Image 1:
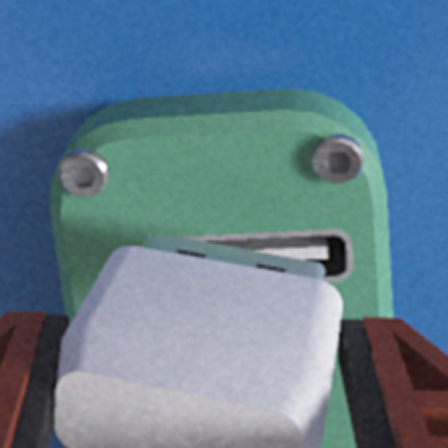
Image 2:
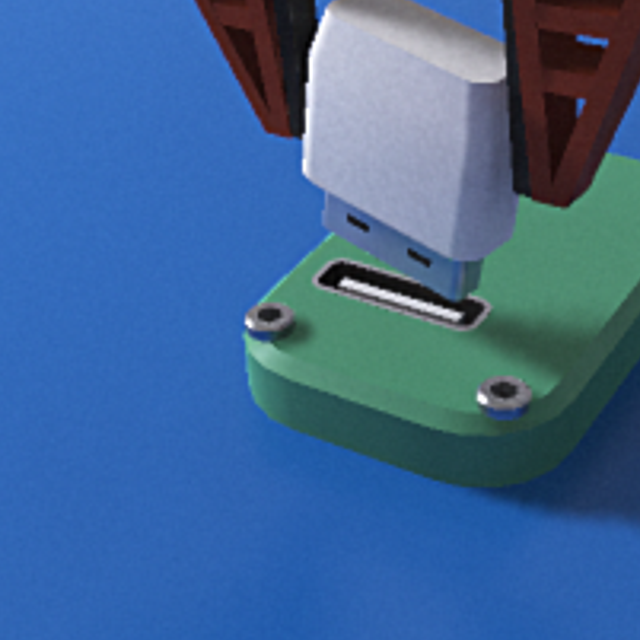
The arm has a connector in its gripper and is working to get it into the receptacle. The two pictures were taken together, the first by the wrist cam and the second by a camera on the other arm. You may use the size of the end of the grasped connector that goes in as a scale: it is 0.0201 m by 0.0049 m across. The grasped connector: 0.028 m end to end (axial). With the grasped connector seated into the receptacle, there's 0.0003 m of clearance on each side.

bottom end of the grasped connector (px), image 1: (233, 265)
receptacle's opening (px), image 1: (260, 258)
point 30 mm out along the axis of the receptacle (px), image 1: (252, 420)
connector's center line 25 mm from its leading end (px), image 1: (184, 407)
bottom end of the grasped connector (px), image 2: (399, 255)
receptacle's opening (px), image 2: (399, 293)
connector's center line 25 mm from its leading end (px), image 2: (421, 62)
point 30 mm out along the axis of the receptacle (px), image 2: (394, 64)
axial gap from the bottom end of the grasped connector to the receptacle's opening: 8.6 mm
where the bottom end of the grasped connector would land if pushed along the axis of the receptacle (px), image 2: (400, 316)
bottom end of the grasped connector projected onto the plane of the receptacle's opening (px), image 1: (237, 229)

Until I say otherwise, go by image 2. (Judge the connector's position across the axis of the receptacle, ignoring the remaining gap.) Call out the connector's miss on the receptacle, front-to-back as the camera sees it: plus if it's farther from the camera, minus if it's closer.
-4.7 mm

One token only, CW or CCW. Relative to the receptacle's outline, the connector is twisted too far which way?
CW

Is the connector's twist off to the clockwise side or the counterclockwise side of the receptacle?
clockwise

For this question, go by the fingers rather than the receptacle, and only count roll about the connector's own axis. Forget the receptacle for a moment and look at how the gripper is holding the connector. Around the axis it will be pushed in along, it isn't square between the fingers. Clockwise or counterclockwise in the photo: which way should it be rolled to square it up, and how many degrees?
counterclockwise, 4 degrees

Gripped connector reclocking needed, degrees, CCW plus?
+4°

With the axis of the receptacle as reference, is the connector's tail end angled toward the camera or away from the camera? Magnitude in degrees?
toward, 4°

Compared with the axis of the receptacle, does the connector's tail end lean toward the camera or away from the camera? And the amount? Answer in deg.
toward, 4°

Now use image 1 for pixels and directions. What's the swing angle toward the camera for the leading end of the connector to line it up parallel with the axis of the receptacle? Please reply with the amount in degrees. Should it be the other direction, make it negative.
-1

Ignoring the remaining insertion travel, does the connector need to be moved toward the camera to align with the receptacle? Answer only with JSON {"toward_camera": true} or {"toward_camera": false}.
{"toward_camera": false}

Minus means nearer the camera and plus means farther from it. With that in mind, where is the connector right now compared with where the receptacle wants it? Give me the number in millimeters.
-3.6 mm
